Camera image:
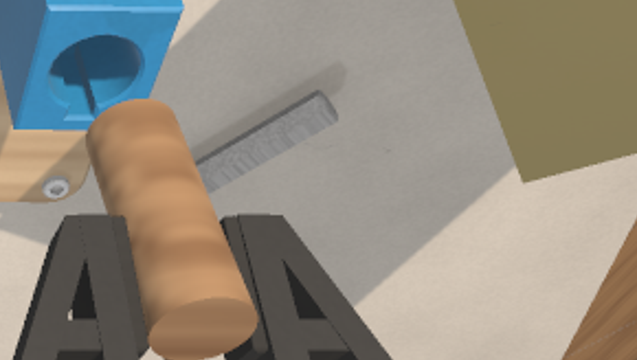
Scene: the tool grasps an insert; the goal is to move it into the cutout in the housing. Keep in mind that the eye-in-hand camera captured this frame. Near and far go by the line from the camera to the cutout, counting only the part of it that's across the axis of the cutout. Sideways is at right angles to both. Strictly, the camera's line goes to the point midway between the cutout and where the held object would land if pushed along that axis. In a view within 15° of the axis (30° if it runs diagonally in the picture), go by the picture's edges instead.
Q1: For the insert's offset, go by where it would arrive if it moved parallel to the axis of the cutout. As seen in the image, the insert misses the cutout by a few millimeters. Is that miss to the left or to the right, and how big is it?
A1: To the right, 2 mm

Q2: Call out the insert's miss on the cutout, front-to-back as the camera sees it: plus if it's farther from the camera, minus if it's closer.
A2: +2 mm

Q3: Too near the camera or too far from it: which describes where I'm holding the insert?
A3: Too far from it.
